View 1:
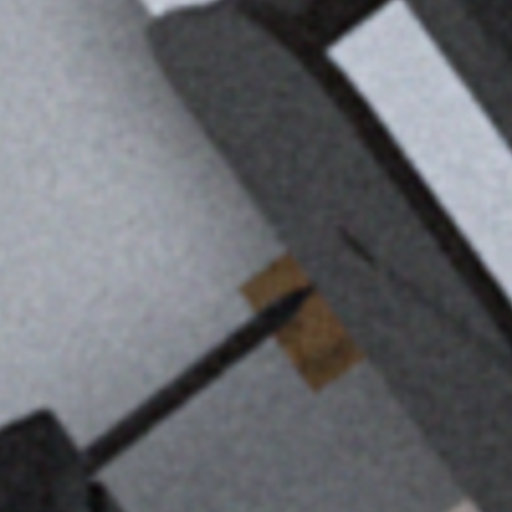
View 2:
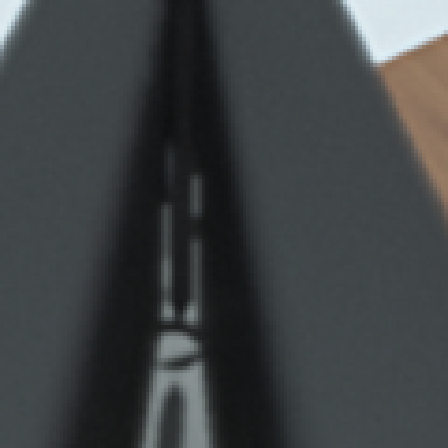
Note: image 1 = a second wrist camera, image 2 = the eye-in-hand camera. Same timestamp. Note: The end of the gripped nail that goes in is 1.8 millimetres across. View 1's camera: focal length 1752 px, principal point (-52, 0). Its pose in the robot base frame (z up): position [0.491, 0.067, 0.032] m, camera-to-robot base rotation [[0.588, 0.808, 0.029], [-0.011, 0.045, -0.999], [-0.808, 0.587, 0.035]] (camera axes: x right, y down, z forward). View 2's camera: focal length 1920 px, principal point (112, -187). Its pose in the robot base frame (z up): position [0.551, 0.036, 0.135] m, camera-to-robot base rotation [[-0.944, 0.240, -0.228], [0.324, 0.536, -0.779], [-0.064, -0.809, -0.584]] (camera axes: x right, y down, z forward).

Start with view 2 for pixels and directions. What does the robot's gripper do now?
It's lined up and straight, so guide it straight in.
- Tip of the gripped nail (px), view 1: (315, 283)
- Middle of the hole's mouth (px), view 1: (357, 251)
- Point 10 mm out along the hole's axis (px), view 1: (241, 342)
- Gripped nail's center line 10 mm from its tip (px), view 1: (198, 376)
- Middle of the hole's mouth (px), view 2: (174, 343)
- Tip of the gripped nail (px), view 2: (179, 321)
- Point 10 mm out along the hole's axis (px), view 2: (175, 266)
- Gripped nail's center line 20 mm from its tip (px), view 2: (183, 153)
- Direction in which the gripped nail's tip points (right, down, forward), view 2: [0.01, 0.71, 0.70]
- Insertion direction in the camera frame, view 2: [0.01, 0.72, 0.70]
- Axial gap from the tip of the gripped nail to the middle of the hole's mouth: 3.7 mm
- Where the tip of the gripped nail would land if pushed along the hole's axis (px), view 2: (179, 349)
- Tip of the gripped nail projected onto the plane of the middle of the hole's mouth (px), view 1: (359, 249)
